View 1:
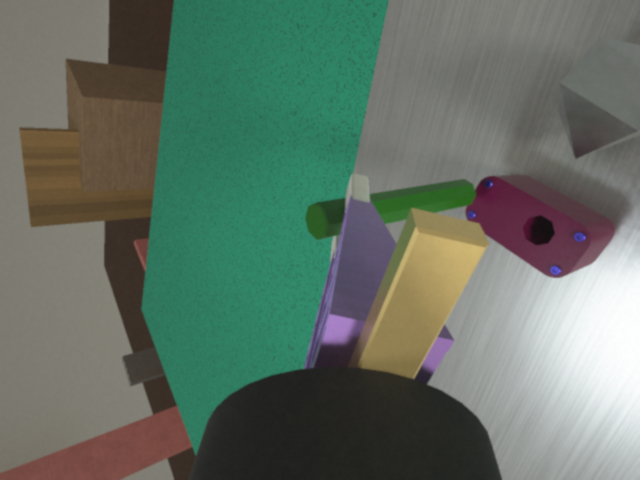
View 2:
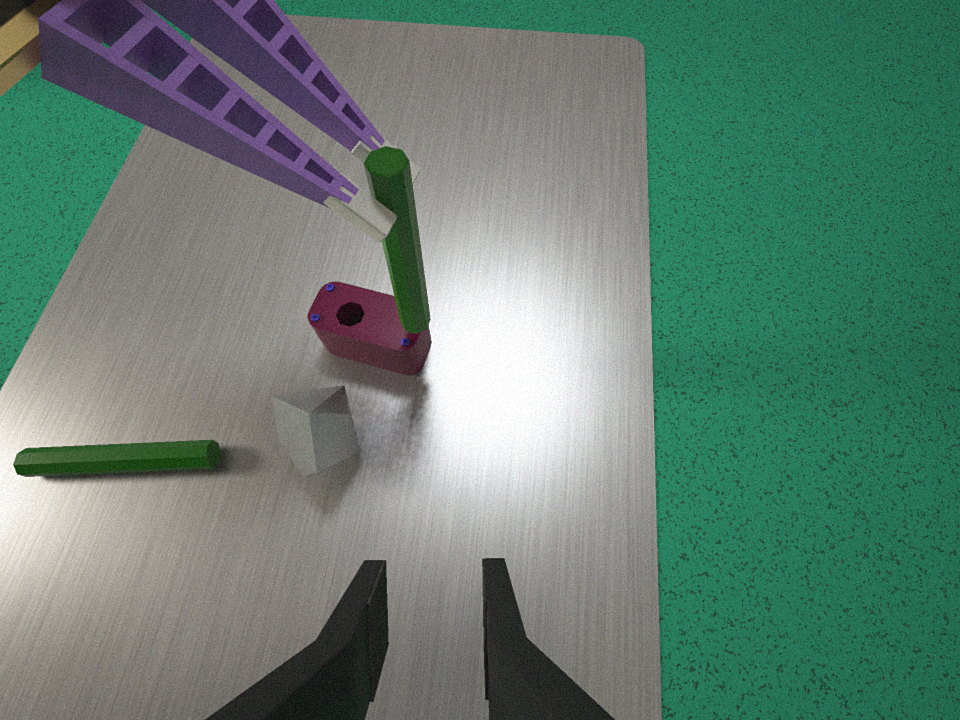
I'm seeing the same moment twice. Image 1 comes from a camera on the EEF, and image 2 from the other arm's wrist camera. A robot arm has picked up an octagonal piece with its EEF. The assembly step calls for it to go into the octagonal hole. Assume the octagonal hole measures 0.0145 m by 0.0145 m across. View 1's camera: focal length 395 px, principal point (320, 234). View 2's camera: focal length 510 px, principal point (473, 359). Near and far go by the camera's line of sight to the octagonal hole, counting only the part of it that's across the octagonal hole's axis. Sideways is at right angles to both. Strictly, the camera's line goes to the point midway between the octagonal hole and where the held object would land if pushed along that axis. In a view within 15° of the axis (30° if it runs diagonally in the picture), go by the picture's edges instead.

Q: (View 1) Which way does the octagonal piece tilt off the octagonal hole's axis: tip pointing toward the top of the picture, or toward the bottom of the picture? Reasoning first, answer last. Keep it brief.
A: Tip at (464, 192)
50 mm back along its center line: (401, 205)
If it were straight, that would be at (403, 198)
The difference has a component of 5.7 px toward the bottom of the picture
At about 2.14 px/mm, that's 5.7 / 2.14 = 2.7 mm
Its rear end leans asin(2.7 / 50) = 3° that way, so its tip points toward the top of the picture
Answer: up
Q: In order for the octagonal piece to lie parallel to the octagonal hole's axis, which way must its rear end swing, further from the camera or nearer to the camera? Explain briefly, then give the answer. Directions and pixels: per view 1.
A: Tip at (464, 192)
50 mm back along its center line: (401, 205)
If it were straight, that would be at (403, 198)
The difference has a component of 3.2 px further from the camera
At about 1.68 px/mm, that's 3.2 / 1.68 = 1.9 mm
Its rear end leans asin(1.9 / 50) = 2° that way, so its tip points nearer to the camera
Answer: nearer
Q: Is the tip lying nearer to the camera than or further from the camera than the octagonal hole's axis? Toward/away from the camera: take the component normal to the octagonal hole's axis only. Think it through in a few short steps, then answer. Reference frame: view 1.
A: View 1: tip at (464, 192), octagonal hole at (538, 230)
View 2: tip at (415, 321), octagonal hole at (350, 314)
Let g be the gap along the axis, d the offset away from view 1's camera, and s the offset downward in view 1
s ≈ -25.6 mm
In view 1 it looks 28.4 mm out along the axis: 0.41 g + 0.9 d + 0.13 s = 28.4
In view 2 it looks -16.5 mm out along the axis: 0.54 g - 0.05 d + 0.84 s = -16.5
Solving: g = 12.0 mm, d = 29.8 mm
Answer: further
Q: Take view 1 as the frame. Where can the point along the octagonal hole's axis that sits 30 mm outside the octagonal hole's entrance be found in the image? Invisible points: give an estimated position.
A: (508, 237)
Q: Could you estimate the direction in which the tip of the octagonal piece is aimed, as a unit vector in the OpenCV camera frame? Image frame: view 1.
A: [0.80, -0.17, 0.58]
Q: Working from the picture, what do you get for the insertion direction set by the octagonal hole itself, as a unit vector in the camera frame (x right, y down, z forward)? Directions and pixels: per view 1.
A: [0.78, -0.12, 0.61]
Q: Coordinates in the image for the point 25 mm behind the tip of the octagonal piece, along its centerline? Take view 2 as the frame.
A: (410, 292)
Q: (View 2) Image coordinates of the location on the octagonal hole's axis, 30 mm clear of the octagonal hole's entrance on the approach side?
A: (336, 283)
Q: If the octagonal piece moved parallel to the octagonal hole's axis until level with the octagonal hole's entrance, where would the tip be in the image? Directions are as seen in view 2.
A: (418, 332)
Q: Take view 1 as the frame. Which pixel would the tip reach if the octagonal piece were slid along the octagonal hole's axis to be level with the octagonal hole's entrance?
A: (475, 191)
